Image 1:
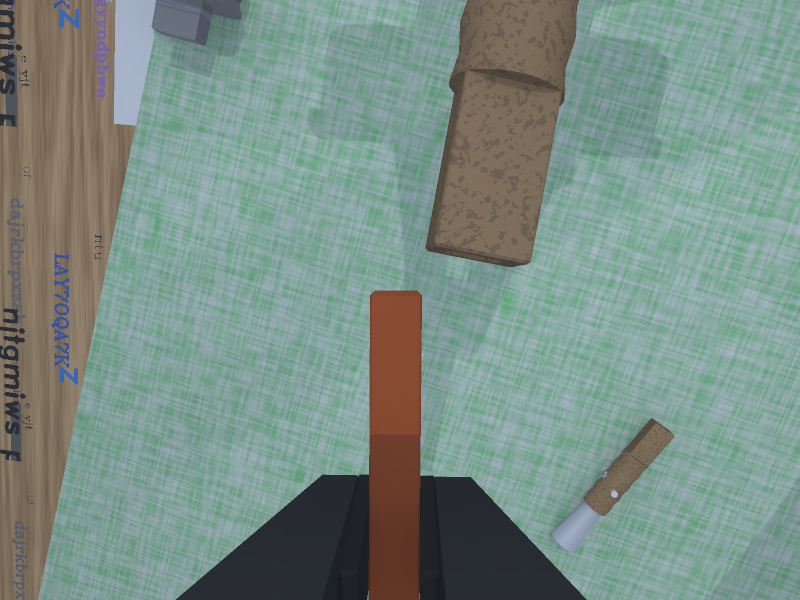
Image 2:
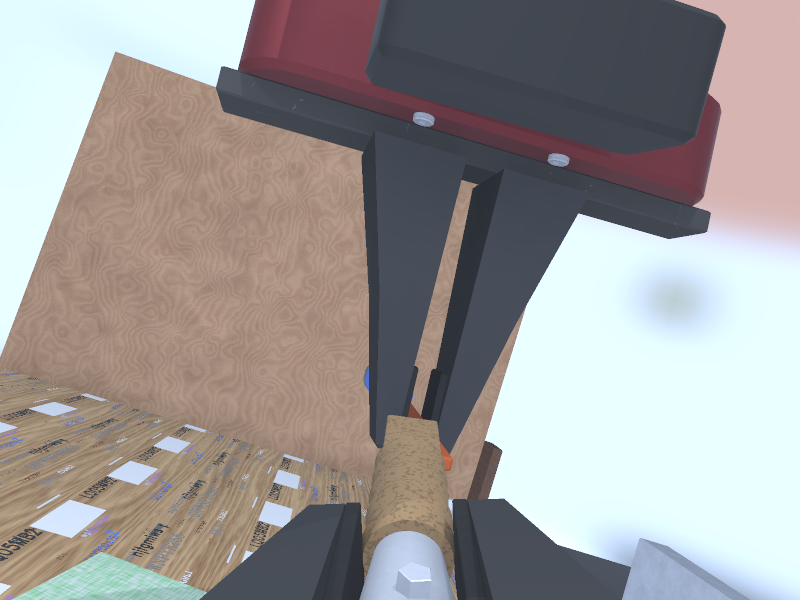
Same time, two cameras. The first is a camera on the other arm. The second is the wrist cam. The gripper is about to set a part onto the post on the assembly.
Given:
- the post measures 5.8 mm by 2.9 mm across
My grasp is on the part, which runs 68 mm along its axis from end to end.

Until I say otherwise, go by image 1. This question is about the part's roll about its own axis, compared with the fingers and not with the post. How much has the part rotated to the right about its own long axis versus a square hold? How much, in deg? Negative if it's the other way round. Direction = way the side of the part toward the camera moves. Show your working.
Across its leading end, its midline runs from [428, 248] to [521, 266]
Square in the fingers, that would run from [430, 247] to [518, 266]
So it's rolled about 10° to the left
=> -10
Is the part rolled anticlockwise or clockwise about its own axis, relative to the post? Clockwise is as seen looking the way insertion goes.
anticlockwise
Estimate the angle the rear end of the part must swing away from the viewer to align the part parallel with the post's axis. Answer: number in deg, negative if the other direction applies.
-5
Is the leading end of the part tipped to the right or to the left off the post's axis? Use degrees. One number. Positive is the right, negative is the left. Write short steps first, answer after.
Leading end at [475, 257]
20 mm back along its center line: [510, 66]
If it were straight, that would be at [478, 58]
The difference has a component of 34.0 px to the right
At about 9.89 px/mm, that's 34.0 / 9.89 = 3.4 mm
Its rear end leans asin(3.4 / 20) = 10° that way, so its leading end points to the left
=> -10
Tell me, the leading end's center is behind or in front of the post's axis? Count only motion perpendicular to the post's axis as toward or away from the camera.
in front
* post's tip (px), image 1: [396, 290]
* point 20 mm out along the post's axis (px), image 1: [397, 109]
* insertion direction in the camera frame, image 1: [-0.01, 1.00, 0.06]
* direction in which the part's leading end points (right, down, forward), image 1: [-0.18, 0.98, -0.01]
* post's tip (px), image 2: [439, 463]
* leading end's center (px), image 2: [410, 434]
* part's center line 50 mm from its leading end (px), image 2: [408, 578]
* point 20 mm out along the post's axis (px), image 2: [465, 503]
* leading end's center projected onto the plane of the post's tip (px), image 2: [407, 428]
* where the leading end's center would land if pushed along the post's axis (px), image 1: [474, 293]
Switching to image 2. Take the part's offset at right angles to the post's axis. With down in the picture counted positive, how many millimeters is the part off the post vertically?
-7.4 mm
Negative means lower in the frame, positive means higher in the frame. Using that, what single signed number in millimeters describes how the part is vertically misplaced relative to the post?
+7.4 mm
